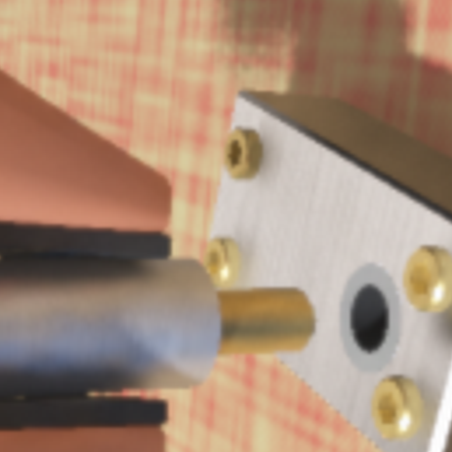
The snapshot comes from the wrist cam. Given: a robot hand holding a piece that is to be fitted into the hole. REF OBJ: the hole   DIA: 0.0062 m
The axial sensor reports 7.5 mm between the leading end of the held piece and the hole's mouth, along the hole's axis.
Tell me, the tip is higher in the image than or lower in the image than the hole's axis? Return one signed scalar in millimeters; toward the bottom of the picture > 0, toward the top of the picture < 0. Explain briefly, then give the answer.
Tip at (304, 319), hole at (369, 318)
Gap along the axis ≈ 7.5 mm
Pushed straight in, it lands at (377, 319)
Its miss has a component of 1.1 px toward the bottom of the picture
Scale that way ≈ 11.28 px/mm
Offset = 1.1 / 11.28 = 0.1 mm
Final answer: 0.1

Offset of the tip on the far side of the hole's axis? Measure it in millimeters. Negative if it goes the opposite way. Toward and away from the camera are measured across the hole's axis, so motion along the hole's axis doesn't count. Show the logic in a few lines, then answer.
Tip at (304, 319), hole at (369, 318)
Gap along the axis ≈ 7.5 mm
Pushed straight in, it lands at (377, 319)
Its miss has a component of 7.4 px nearer to the camera
Scale that way ≈ 6.39 px/mm
Offset = 7.4 / 6.39 = 1.2 mm
Final answer: -1.2

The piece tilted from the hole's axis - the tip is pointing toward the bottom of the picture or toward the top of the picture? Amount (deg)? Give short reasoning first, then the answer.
Tip at (304, 319)
20 mm back along its center line: (86, 325)
If it were straight, that would be at (86, 319)
The difference has a component of 5.7 px toward the bottom of the picture
At about 12.78 px/mm, that's 5.7 / 12.78 = 0.4 mm
Its rear end leans asin(0.4 / 20) = 1° that way, so its tip points toward the top of the picture
Final answer: Up, 1°

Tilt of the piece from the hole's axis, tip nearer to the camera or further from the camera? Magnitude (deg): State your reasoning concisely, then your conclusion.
If it were straight, the piece would be seen about 59° from end-on
It's seen about 58° from end-on
Its rear end leans 59 - 58 = 1° nearer to the camera, so its tip points further from the camera
Final answer: Further, 1°
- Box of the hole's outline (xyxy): [350, 284, 389, 353]
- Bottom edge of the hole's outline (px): (369, 353)
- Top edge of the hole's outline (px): (369, 284)
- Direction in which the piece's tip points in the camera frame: [0.87, -0.03, 0.50]
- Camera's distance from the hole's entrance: 12.1 cm
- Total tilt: 1°
